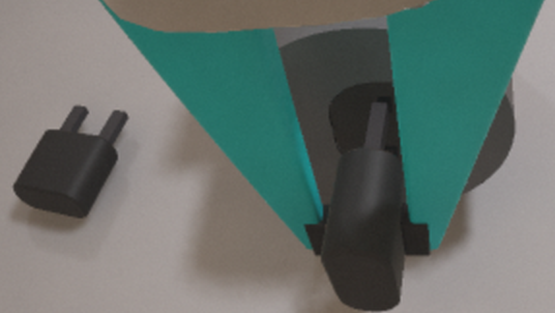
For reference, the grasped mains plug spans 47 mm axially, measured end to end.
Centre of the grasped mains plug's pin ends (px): (384, 132)
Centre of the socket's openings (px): (386, 129)
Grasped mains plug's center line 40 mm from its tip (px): (365, 262)
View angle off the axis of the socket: 50°
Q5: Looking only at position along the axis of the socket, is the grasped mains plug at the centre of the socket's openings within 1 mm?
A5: No
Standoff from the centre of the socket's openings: 6 mm
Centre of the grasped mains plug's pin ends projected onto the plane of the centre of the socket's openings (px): (386, 116)
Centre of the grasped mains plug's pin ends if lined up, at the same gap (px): (385, 145)
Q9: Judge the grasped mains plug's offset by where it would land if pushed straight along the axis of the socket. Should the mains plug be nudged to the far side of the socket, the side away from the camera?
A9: Yes
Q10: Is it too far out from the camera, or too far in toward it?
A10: Too far in toward the camera, 6 mm.
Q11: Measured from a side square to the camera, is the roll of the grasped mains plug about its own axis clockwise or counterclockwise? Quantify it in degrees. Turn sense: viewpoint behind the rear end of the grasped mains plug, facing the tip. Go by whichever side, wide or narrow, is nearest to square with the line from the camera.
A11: Counterclockwise, 11°
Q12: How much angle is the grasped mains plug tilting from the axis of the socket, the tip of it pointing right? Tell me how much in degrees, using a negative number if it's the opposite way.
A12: 4
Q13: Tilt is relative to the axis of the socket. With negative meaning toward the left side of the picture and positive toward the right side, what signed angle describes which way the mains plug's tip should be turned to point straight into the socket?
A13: -4°
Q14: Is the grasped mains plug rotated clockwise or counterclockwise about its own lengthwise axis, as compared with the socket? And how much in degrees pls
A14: 0°
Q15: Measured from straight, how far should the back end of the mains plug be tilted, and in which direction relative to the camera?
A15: 4°, toward the camera
